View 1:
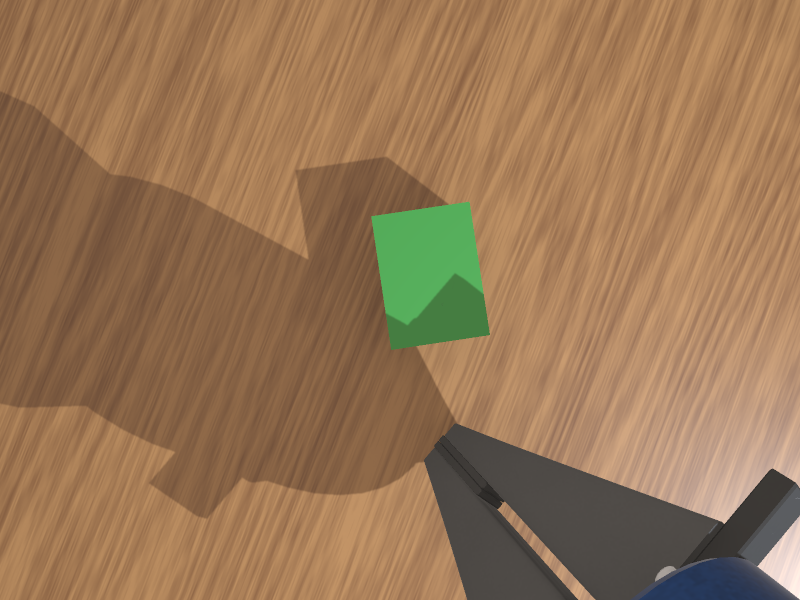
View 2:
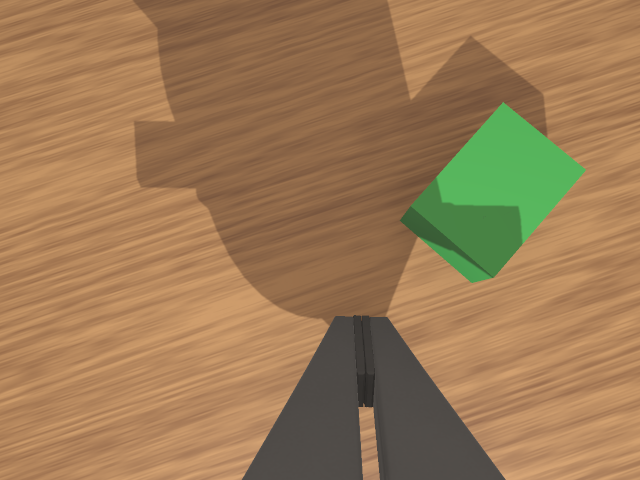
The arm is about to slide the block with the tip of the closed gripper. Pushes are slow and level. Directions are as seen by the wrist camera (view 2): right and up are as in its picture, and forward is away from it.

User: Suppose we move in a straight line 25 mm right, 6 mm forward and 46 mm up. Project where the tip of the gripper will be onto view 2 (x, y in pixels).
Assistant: (439, 177)

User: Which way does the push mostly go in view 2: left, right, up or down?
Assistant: up

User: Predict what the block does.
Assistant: It slides, and turns clockwise by about 30° (seen from above).
